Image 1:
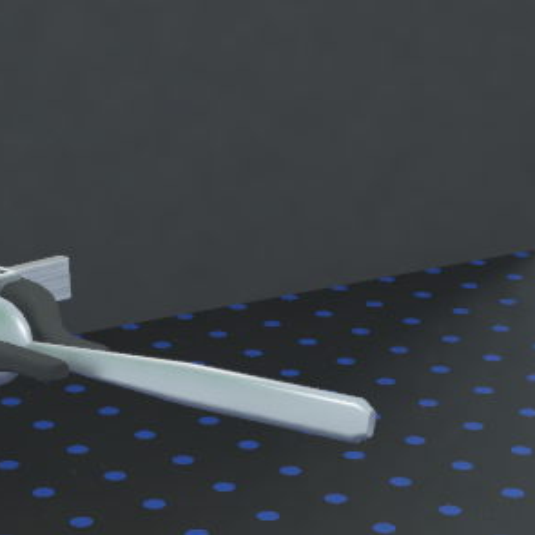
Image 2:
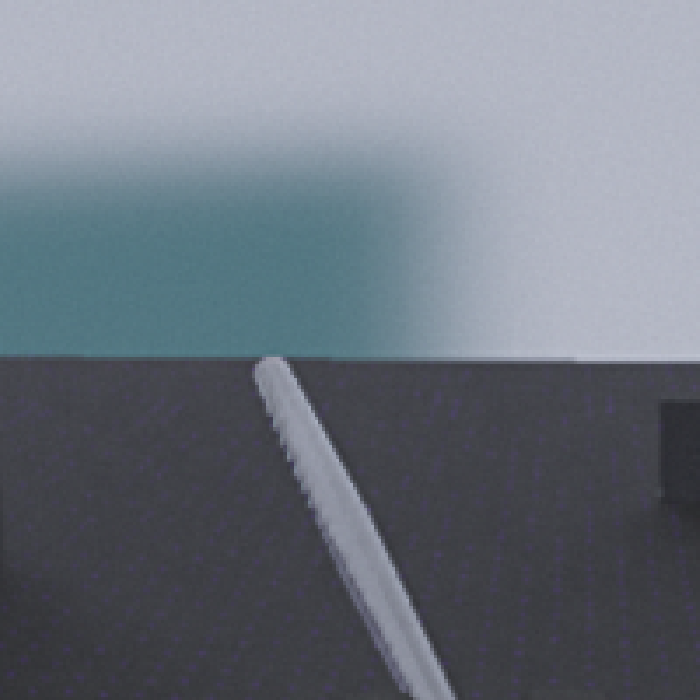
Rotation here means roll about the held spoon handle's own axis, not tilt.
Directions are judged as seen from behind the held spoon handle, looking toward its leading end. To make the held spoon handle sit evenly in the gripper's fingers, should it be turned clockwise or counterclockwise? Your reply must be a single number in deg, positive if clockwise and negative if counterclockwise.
19
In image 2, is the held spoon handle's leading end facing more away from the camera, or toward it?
away
